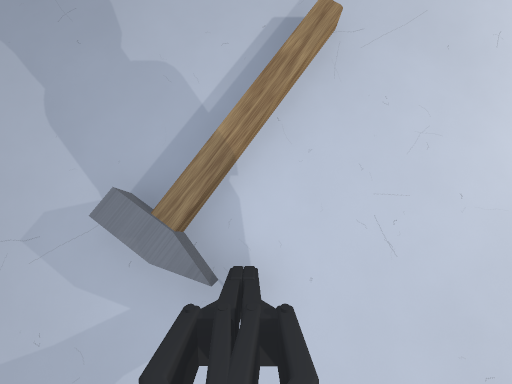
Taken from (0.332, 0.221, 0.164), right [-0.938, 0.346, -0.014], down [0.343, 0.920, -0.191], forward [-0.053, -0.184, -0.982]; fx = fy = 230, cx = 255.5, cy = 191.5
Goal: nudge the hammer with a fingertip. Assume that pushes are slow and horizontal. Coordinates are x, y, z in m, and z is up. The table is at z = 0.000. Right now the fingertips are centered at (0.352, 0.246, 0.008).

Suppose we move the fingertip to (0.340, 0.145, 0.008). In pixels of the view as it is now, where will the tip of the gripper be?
(212, 140)

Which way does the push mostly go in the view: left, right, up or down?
up

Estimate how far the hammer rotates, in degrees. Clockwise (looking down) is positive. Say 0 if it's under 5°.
-24

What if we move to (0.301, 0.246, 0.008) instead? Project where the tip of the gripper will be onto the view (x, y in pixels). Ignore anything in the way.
(317, 256)

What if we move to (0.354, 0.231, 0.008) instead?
(232, 263)

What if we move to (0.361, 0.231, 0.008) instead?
(222, 268)

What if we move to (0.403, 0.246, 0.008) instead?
(168, 314)

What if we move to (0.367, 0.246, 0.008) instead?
(221, 294)
